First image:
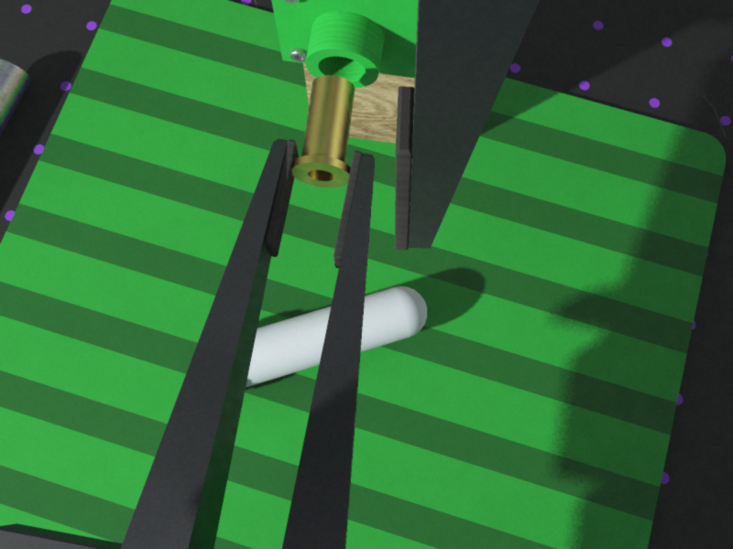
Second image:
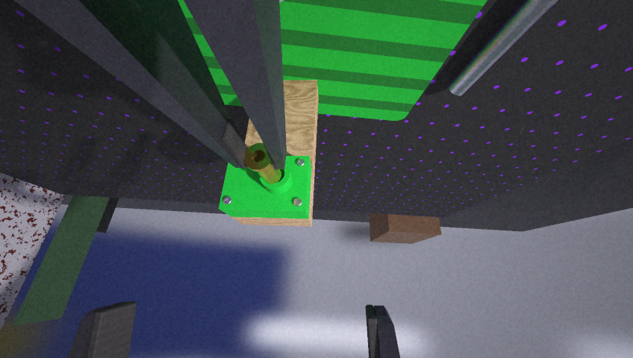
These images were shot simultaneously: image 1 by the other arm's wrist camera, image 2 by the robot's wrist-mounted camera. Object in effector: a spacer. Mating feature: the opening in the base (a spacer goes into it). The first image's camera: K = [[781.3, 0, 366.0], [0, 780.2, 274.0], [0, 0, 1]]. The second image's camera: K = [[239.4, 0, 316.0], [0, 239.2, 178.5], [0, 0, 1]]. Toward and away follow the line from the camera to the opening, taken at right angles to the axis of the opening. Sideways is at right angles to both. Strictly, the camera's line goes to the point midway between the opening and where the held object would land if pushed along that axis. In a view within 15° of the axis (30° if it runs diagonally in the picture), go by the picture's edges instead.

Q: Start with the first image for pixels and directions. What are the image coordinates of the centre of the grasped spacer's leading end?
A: (333, 86)

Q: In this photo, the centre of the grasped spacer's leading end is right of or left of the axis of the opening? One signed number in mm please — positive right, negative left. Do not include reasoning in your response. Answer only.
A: -1

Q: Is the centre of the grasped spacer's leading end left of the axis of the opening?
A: Yes

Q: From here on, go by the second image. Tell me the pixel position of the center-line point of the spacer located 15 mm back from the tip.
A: (264, 164)

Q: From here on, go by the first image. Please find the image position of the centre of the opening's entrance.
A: (341, 69)

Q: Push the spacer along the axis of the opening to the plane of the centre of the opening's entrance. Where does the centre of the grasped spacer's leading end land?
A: (338, 59)

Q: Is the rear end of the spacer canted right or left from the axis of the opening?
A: Right

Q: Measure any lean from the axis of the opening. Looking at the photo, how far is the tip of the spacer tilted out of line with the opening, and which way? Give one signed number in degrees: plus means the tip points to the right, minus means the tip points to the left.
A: -2°

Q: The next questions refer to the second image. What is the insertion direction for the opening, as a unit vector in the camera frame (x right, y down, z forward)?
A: [0.06, 0.39, 0.92]

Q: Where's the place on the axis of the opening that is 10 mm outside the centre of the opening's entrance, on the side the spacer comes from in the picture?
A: (270, 166)

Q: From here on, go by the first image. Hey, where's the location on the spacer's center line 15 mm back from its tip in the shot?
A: (326, 138)

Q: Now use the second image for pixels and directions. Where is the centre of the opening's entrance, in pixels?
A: (274, 173)

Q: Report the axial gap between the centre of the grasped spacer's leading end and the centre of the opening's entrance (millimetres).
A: 8

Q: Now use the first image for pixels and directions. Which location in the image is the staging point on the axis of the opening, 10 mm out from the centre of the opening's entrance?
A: (336, 102)

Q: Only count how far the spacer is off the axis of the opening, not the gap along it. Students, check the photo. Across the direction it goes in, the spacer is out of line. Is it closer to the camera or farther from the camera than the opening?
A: Closer

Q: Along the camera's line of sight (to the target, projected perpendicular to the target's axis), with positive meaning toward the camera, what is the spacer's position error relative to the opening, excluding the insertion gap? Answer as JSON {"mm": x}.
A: {"mm": 5}

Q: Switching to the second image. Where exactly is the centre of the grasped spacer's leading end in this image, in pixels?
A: (272, 175)

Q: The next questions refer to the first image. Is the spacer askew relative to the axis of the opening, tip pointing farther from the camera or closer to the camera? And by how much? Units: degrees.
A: 1 deg farther

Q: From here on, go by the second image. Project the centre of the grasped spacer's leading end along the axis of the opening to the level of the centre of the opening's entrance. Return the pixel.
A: (275, 180)
